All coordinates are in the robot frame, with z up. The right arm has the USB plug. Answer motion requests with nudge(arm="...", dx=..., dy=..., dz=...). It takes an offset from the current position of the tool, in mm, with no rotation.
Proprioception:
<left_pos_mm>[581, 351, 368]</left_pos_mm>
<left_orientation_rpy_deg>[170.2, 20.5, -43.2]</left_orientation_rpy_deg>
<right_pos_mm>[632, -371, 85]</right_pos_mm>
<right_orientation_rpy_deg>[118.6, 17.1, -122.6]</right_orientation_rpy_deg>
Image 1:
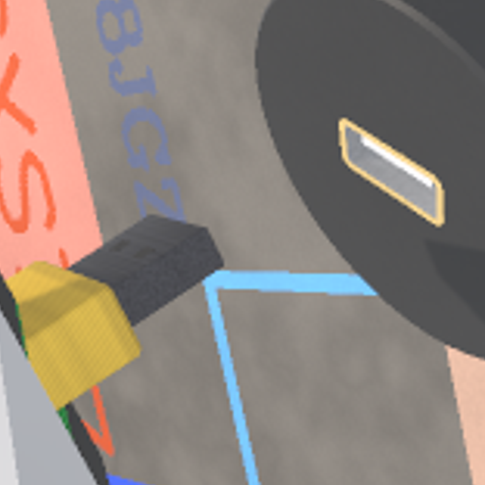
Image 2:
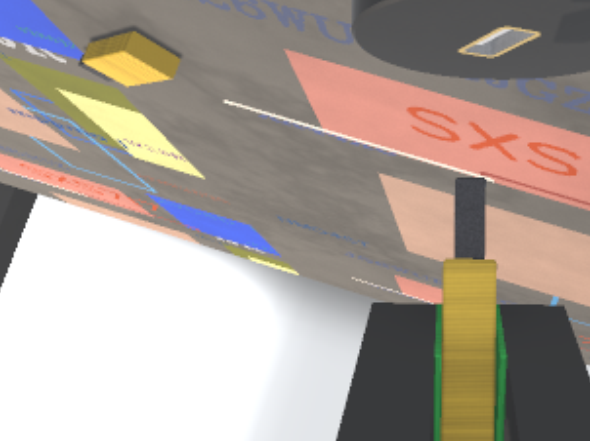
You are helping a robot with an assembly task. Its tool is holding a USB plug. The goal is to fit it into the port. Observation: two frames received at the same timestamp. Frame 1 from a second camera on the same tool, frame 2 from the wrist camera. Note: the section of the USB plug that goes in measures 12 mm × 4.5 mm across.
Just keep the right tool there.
nudge(arm="right", dx=0, dy=0, dz=0)
